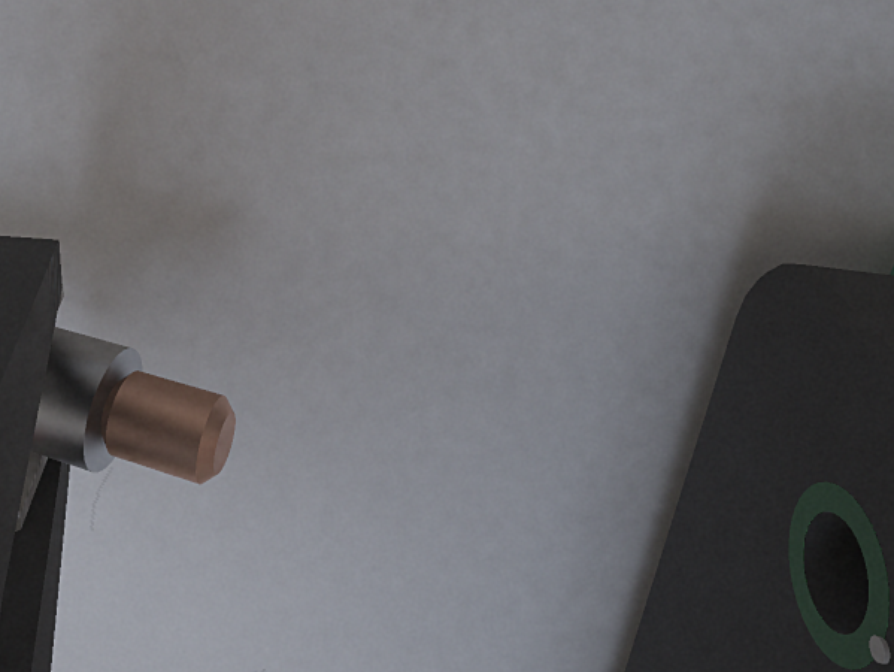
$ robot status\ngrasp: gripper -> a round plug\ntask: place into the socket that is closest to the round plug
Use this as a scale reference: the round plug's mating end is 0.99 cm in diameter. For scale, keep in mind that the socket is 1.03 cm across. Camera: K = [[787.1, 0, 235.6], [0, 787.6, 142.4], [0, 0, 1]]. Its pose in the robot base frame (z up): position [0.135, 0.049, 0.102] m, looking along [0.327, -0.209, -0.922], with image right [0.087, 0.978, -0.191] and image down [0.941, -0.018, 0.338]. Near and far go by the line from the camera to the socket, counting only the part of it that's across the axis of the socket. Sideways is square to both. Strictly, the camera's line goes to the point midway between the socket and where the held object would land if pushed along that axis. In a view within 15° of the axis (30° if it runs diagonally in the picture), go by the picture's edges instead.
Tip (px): (224, 443)
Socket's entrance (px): (834, 571)
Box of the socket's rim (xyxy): [803, 512, 869, 634]
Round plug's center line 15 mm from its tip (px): (107, 406)
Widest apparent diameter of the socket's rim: 125 px
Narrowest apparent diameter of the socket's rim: 62 px
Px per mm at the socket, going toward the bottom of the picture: 11.9
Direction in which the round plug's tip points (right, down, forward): [0.94, 0.17, -0.31]
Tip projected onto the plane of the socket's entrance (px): (800, 544)
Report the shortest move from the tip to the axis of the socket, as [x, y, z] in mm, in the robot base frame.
[-2.2, 0.3, 5.3]
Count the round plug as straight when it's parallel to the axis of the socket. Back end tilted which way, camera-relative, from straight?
Away from the camera.
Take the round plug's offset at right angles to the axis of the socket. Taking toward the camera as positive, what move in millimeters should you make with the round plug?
5.4 mm
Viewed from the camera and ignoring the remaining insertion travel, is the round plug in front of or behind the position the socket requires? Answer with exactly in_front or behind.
behind
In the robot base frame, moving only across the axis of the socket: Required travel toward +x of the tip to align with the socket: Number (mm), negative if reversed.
-2.2
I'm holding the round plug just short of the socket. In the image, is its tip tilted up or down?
Down
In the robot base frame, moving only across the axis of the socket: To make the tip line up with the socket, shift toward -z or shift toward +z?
+z
